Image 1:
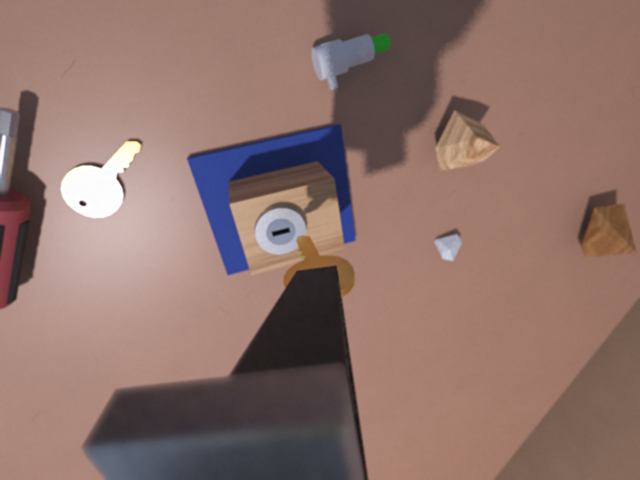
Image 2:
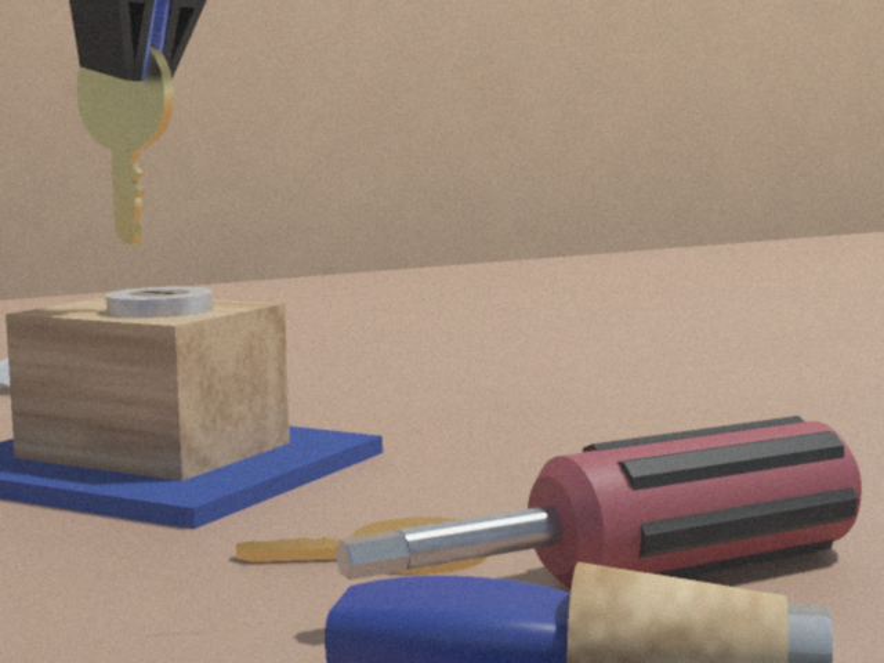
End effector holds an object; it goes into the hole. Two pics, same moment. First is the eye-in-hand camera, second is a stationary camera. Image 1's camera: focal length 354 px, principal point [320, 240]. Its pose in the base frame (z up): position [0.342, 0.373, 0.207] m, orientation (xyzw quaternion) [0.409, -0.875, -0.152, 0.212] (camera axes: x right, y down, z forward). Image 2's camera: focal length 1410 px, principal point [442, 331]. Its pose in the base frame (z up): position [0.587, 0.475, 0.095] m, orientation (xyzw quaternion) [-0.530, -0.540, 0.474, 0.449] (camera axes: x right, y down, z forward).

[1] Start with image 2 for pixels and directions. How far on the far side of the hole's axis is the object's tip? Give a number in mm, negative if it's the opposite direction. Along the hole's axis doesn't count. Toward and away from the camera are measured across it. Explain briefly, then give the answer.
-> Image 2: tip at [131, 244], hole at [159, 292]
Image 1: tip at [300, 237], hole at [281, 232]
Let g be the gap along the axis, d the offset away from image 2's camera, and s the offset to the right in image 2
s ≈ -5.5 mm
In image 2 it looks 11.3 mm out along the axis: 0.99 g + 0.11 d = 11.3
In image 1 it looks 5.3 mm out along the axis: 0.45 g + 0.73 d + 0.52 s = 5.3
Solving: g = 10.9 mm, d = 4.4 mm
So: 4.4
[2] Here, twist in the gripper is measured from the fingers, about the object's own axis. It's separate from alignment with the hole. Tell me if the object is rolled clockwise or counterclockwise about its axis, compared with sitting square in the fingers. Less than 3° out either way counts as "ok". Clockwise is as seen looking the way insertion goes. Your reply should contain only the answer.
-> ok
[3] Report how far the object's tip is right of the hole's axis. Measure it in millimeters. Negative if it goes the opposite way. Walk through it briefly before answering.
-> Tip at [131, 244], hole at [159, 292]
Gap along the axis ≈ 10.8 mm
Pushed straight in, it lands at [134, 291]
Its miss has a component of 25.0 px left
Scale that way ≈ 4.51 px/mm
Offset = 25.0 / 4.51 = 5.5 mm
So: -5.5
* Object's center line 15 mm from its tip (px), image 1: [307, 253]
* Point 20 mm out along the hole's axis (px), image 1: [288, 252]
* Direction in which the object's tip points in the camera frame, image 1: [-0.25, -0.44, 0.86]
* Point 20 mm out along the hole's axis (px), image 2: [155, 203]
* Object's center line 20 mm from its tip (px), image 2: [127, 155]
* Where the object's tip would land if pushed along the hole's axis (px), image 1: [295, 227]
